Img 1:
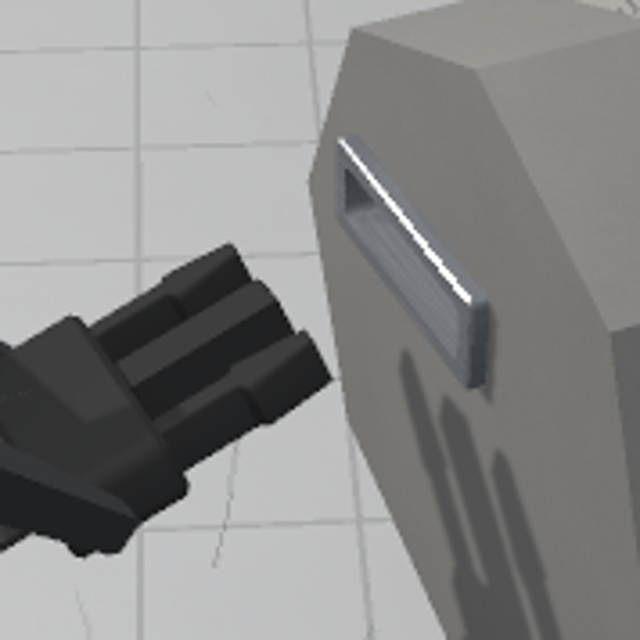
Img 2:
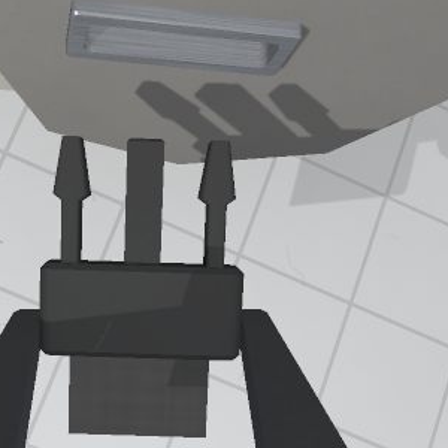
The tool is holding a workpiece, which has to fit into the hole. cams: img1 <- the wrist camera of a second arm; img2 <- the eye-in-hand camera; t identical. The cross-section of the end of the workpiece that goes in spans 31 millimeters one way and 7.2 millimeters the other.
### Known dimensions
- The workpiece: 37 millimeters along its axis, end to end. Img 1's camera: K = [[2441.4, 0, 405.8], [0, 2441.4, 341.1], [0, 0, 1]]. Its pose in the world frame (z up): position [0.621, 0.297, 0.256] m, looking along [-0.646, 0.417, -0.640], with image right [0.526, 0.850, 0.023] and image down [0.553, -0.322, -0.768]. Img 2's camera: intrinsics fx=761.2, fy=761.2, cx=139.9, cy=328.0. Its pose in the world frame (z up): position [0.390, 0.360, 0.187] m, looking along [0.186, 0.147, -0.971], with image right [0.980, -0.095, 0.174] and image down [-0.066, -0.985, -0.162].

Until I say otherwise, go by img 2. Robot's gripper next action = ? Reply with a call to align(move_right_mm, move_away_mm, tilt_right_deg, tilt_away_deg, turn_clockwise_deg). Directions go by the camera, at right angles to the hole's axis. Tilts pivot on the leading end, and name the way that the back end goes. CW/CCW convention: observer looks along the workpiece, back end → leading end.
align(5.9, -5.4, 2, -19, 10)
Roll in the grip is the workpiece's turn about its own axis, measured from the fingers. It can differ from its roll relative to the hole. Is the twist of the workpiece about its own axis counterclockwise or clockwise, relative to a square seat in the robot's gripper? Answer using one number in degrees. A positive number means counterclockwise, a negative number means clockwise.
0
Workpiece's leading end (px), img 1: (280, 309)
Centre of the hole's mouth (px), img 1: (399, 260)
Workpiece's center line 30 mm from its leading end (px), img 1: (69, 436)
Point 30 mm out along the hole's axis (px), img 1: (169, 324)
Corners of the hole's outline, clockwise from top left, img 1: (344, 163), (459, 310), (456, 363), (344, 215)
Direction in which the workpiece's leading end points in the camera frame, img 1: [0.84, -0.52, 0.15]
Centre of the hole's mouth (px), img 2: (181, 47)
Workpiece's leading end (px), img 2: (146, 140)
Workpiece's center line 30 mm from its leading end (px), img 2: (140, 314)
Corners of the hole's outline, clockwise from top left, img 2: (88, 24), (281, 44), (265, 69), (82, 51)
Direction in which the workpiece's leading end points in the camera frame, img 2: [0.03, -0.99, -0.16]
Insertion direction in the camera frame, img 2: [0.01, -0.99, 0.17]
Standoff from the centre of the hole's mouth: 13.8 mm
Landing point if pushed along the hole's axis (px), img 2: (146, 64)
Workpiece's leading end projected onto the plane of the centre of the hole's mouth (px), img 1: (381, 280)
